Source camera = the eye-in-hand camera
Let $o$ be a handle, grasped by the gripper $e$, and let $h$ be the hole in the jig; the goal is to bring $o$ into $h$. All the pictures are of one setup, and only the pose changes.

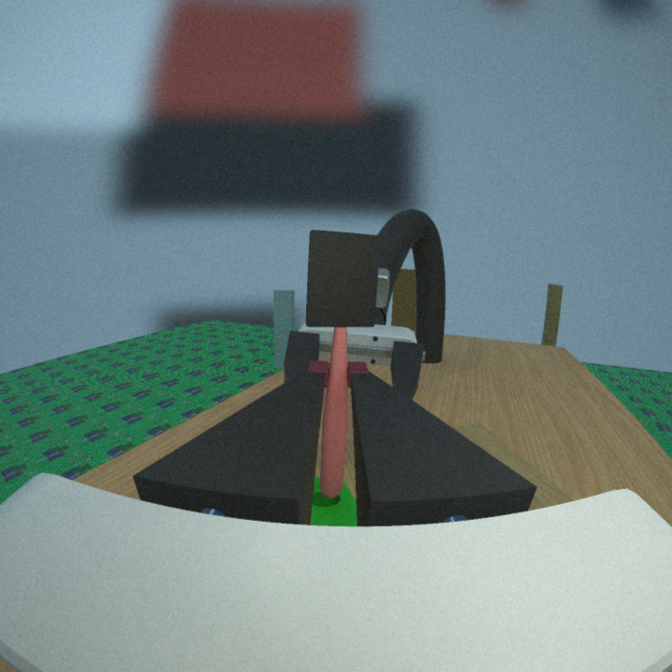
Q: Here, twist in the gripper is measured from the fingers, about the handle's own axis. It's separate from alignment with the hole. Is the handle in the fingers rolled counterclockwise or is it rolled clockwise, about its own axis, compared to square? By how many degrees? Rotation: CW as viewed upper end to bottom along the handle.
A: Counterclockwise, 16°
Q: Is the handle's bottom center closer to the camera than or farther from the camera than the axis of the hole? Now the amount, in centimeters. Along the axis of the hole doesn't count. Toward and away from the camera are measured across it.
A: Farther, 0.25 cm
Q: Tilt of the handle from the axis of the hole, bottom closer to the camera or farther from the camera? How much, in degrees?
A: Closer, 1°
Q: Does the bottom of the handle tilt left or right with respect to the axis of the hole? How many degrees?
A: Left, 2°
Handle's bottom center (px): (330, 494)

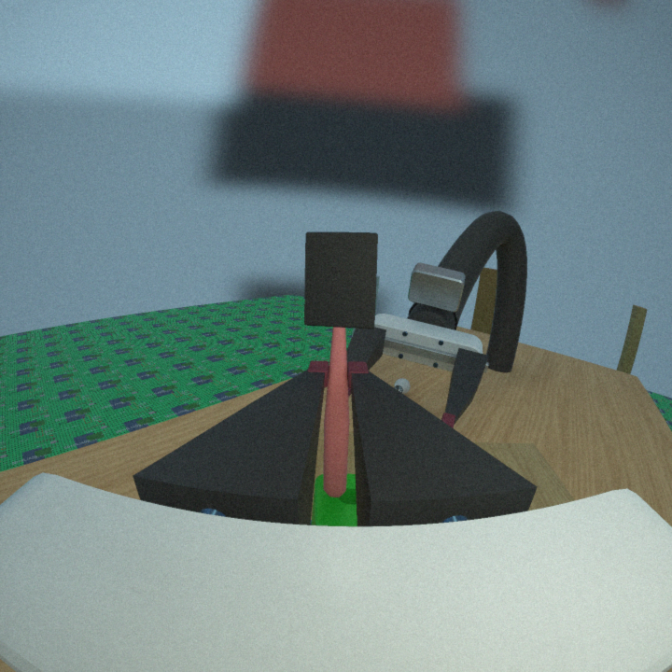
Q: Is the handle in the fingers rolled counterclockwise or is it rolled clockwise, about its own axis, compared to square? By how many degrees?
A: Clockwise, 9°
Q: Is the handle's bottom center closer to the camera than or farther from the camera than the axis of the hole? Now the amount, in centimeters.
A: Closer, 0.22 cm
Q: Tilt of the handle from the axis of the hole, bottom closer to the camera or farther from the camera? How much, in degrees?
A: Closer, 3°
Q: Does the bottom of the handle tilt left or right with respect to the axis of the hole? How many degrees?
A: Right, 5°
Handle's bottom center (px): (334, 494)

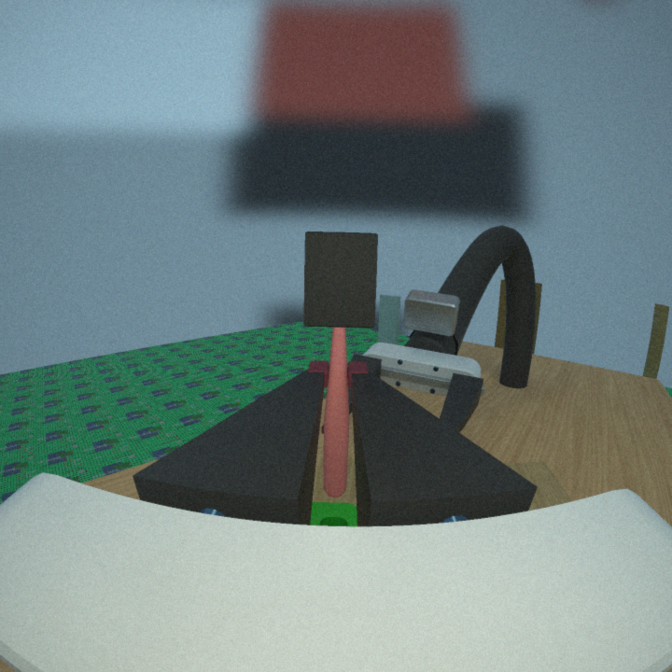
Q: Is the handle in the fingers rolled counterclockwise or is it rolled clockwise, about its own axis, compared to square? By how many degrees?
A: 0°
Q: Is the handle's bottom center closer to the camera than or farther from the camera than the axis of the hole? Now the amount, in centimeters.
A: 0.00 cm
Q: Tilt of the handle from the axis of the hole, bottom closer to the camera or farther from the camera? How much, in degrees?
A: 0°
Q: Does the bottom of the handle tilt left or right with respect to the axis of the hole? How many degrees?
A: 0°
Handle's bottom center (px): (334, 494)

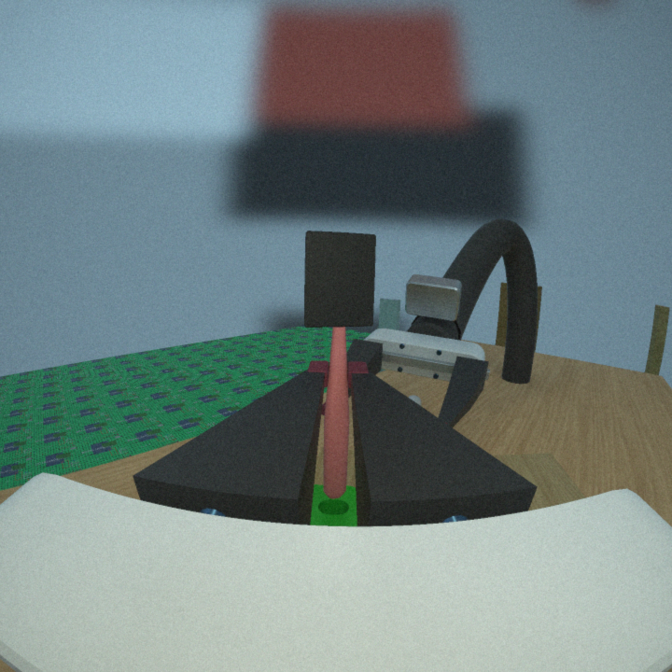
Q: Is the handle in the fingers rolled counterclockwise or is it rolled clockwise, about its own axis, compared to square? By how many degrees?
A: Counterclockwise, 16°
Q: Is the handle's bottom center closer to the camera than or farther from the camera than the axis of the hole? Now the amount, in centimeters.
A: Farther, 0.48 cm
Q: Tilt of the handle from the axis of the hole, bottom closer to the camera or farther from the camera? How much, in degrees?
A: 0°
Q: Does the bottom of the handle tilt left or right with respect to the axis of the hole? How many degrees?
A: 0°
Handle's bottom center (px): (334, 495)

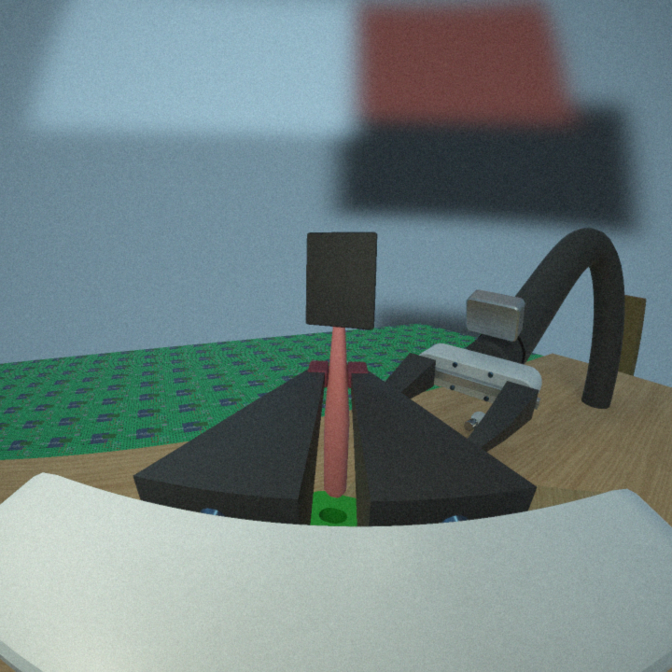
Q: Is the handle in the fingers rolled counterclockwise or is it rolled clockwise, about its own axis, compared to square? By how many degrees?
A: Clockwise, 18°
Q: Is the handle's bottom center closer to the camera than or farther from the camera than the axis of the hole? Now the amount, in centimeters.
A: Closer, 0.14 cm
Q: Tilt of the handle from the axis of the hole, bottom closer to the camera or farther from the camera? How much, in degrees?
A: 0°
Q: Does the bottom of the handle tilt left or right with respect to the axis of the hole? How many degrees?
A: 0°
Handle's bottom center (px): (334, 494)
